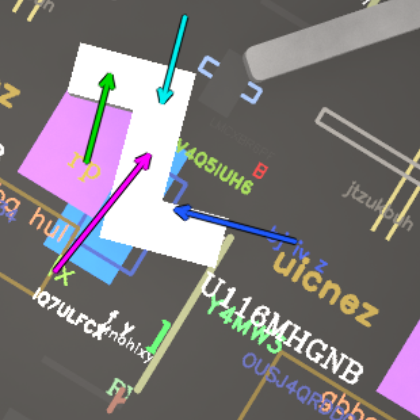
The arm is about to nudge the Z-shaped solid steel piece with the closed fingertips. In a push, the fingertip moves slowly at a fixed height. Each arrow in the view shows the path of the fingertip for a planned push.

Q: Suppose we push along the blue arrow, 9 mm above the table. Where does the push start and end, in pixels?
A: From (295, 241) to (176, 209)

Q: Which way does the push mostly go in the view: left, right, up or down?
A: left

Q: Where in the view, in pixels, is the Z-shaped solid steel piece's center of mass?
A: (147, 155)

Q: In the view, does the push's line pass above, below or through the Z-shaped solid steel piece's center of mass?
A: Below it

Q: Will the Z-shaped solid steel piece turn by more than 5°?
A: Yes
